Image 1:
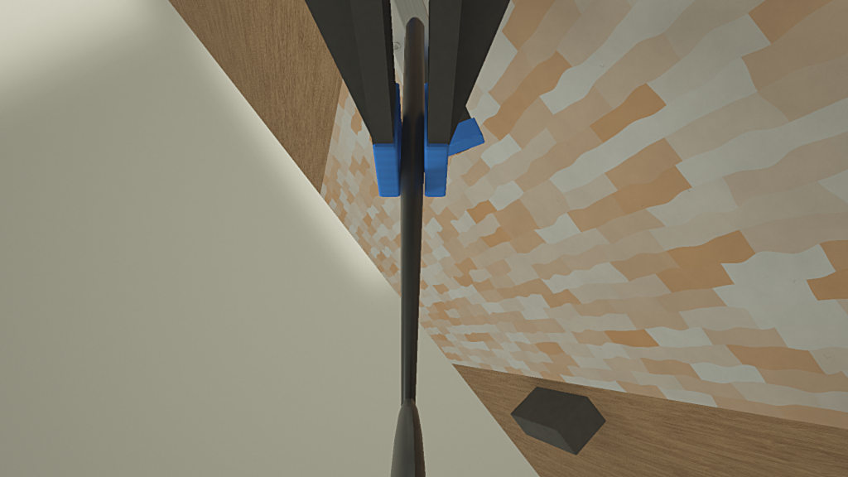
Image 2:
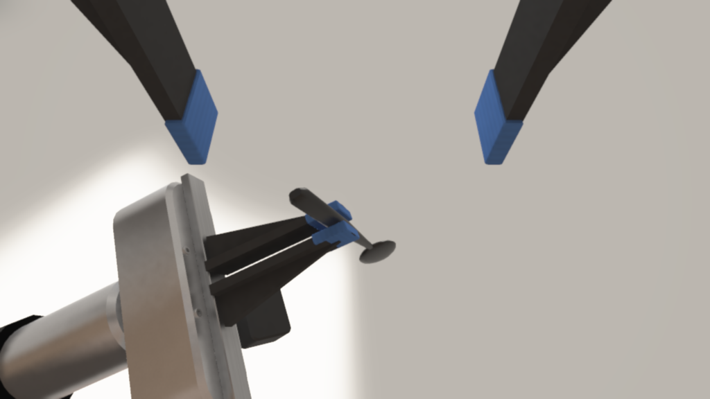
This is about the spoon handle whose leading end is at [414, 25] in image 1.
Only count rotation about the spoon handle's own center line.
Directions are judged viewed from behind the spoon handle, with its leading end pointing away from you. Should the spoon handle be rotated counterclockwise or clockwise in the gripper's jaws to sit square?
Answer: Counterclockwise
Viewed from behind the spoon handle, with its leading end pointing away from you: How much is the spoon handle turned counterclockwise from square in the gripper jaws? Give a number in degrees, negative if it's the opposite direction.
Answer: -7
